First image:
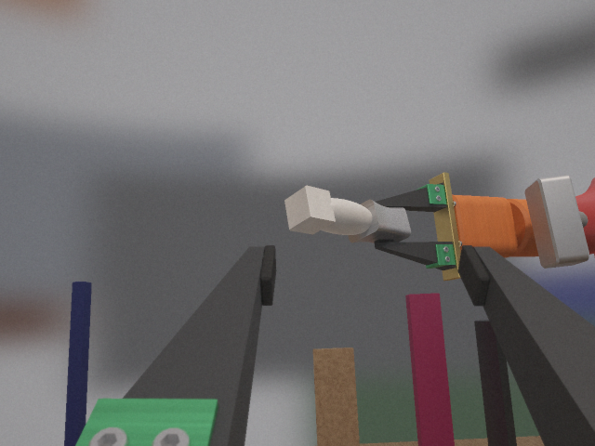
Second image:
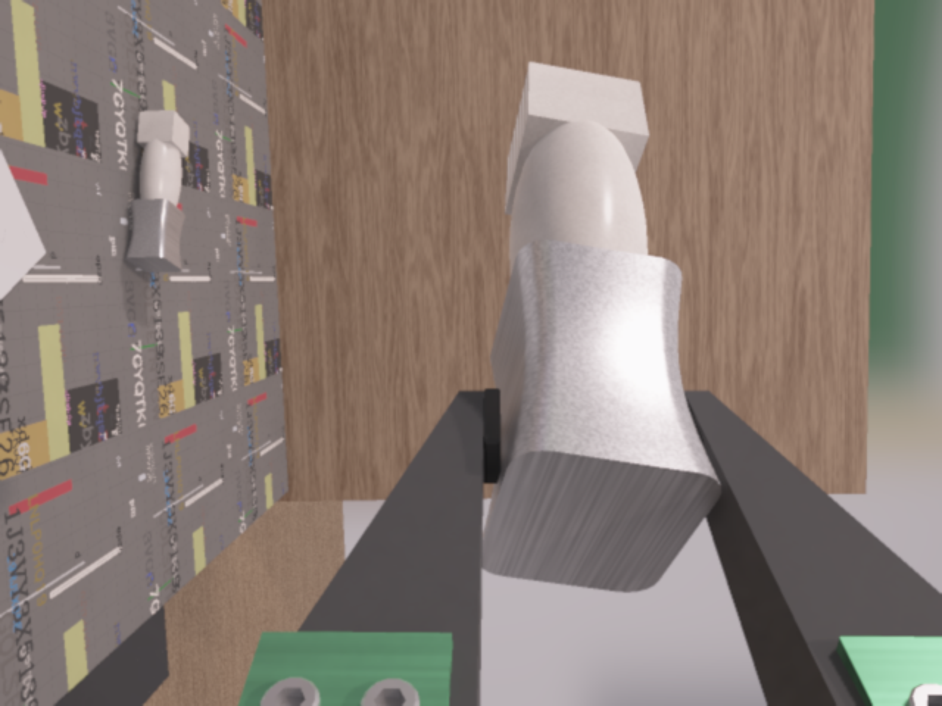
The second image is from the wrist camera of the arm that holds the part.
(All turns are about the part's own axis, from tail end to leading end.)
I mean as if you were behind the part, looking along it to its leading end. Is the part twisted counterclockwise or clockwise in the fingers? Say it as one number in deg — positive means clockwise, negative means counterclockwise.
10
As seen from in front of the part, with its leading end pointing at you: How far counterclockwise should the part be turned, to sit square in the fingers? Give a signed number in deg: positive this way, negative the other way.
-10
